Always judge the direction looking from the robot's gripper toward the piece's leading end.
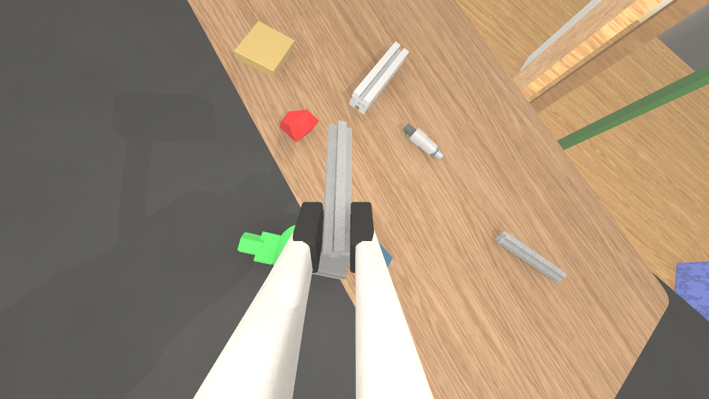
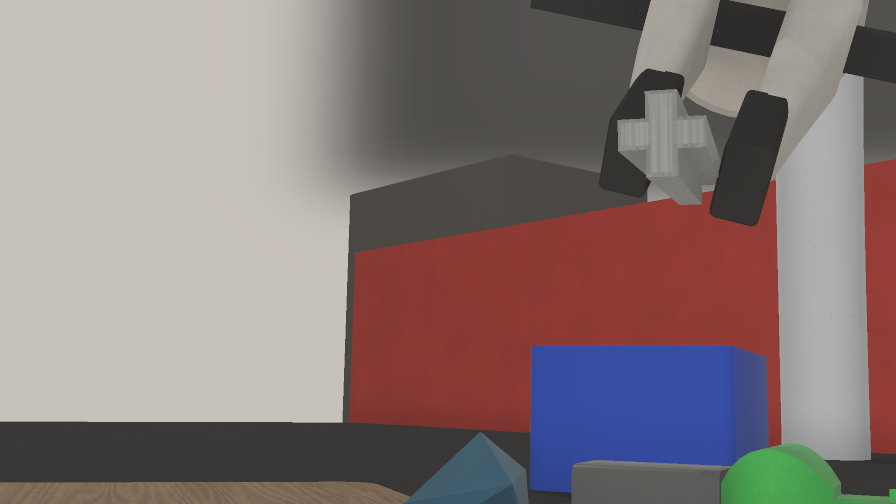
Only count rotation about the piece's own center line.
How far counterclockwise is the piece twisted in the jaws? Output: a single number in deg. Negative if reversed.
-16
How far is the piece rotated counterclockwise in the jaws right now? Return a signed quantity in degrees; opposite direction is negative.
-16
